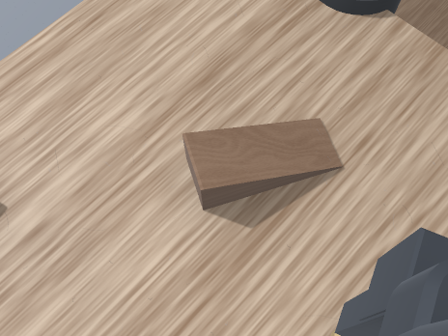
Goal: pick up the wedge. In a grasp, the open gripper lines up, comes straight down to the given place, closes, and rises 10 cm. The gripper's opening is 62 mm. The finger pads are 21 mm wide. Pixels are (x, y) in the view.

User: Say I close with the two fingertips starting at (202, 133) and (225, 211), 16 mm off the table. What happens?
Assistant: It's held firmly, and lifts cleanly.
